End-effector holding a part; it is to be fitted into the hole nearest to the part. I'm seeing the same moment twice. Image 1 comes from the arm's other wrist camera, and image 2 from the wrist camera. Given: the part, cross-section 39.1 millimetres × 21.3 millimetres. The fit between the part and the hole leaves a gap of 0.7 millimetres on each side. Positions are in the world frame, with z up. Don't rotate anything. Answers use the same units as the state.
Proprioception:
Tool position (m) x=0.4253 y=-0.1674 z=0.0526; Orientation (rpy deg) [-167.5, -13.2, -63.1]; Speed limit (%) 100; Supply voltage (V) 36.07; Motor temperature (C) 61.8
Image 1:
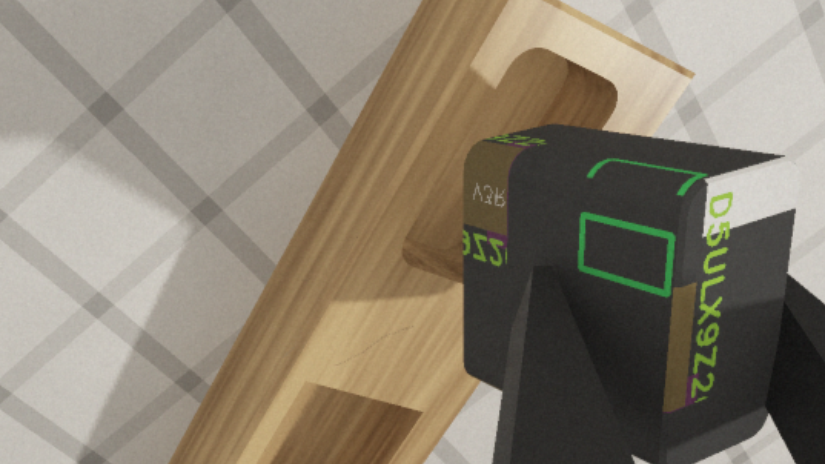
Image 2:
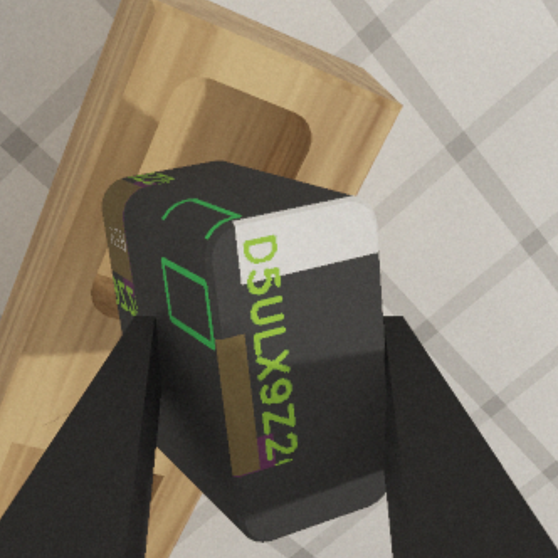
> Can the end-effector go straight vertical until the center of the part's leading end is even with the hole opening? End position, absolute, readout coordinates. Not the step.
x=0.4253 y=-0.1674 z=0.0408
